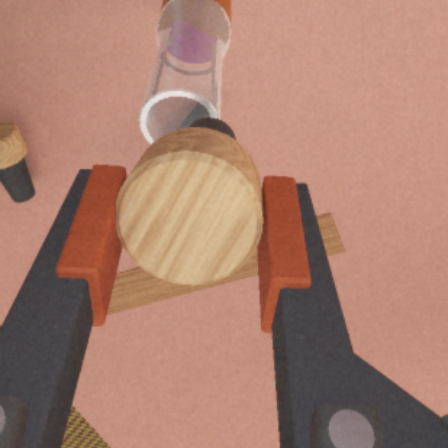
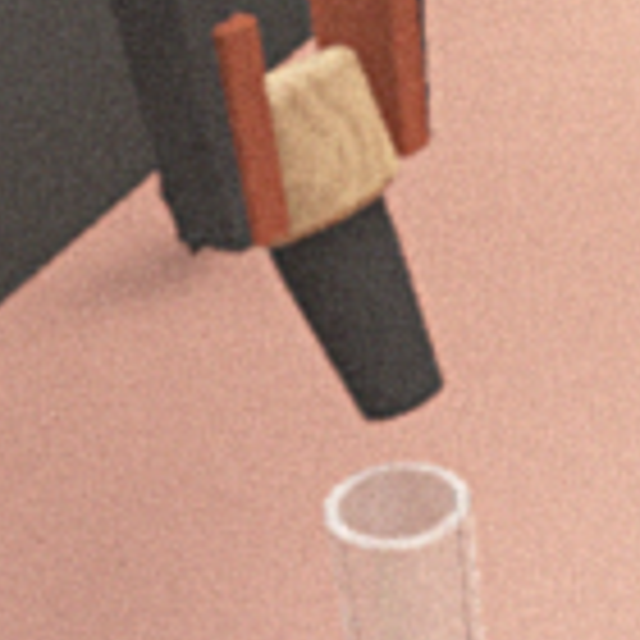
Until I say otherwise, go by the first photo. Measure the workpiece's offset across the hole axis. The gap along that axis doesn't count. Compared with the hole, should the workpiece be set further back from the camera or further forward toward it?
Further back
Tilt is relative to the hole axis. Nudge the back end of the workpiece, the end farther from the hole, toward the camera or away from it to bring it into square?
Away from it
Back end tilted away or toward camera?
toward
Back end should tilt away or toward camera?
away
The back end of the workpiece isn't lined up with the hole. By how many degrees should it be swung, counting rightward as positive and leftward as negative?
+4.4°
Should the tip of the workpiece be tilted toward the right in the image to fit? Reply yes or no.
no
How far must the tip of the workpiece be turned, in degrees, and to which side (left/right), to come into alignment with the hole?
4.4 degrees, left
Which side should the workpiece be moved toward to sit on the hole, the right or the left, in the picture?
left
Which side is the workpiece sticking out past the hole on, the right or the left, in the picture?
right
